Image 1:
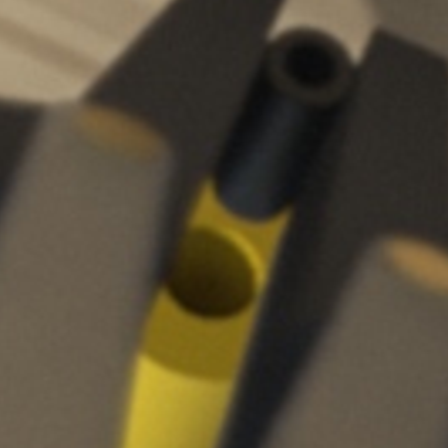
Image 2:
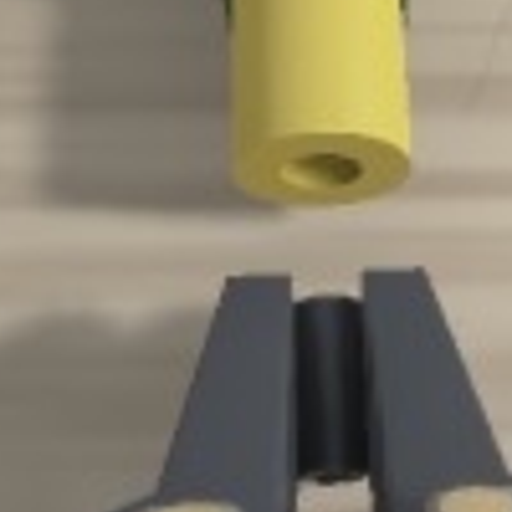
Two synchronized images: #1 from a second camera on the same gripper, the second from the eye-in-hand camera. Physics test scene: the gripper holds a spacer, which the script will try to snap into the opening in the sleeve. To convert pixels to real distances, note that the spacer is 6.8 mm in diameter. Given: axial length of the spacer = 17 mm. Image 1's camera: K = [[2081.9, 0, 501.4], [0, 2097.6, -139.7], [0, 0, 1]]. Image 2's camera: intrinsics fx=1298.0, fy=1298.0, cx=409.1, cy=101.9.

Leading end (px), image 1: x=253, y=183
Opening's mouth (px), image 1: x=211, y=272
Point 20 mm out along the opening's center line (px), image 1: x=269, y=150
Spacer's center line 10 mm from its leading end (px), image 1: x=285, y=116
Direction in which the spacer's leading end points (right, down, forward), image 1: [-0.32, 0.60, 0.73]
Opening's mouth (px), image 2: x=322, y=171
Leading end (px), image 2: x=327, y=305
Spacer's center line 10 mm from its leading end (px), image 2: x=330, y=403
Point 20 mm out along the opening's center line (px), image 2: x=329, y=355
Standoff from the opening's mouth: 14.8 mm
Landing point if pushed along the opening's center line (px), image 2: x=322, y=171
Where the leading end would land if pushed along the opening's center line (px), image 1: x=211, y=272
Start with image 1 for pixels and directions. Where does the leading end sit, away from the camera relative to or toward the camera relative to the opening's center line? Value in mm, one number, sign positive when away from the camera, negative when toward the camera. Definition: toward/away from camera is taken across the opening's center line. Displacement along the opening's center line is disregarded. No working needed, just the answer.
0.0
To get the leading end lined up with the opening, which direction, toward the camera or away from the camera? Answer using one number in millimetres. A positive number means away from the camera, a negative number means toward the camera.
0.0
